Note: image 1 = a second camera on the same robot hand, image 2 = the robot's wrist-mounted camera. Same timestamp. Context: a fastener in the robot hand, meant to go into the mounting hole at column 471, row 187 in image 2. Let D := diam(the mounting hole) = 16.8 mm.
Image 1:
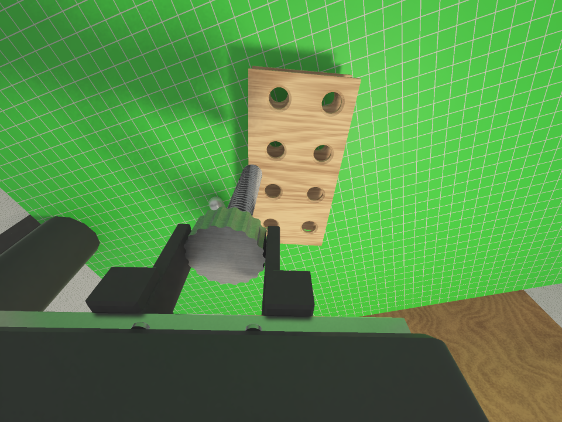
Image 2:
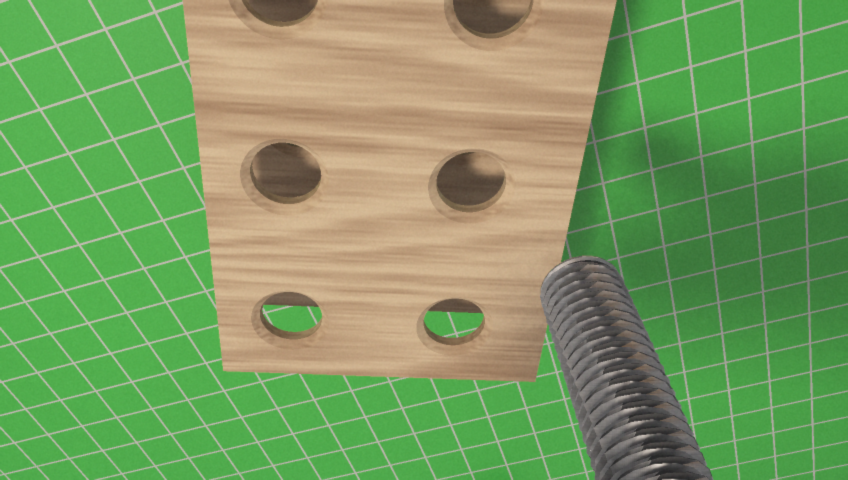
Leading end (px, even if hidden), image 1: [252, 173]
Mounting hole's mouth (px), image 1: [275, 150]
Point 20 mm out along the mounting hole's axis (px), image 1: [275, 159]
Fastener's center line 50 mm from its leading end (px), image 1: [241, 208]
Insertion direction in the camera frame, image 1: [0.00, -0.57, 0.82]
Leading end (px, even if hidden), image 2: [579, 286]
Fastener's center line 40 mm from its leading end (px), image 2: [643, 454]
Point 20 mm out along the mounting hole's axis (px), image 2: [478, 234]
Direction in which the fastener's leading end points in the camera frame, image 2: [-0.06, -0.57, 0.82]
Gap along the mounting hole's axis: 42.0 mm
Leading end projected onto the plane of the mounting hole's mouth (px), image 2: [545, 176]
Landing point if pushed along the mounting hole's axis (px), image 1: [256, 153]

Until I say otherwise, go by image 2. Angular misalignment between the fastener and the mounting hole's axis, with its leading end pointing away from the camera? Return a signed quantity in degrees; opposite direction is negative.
-1

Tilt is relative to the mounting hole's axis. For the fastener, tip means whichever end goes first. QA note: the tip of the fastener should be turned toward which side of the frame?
Right

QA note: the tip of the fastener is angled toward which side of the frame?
Left
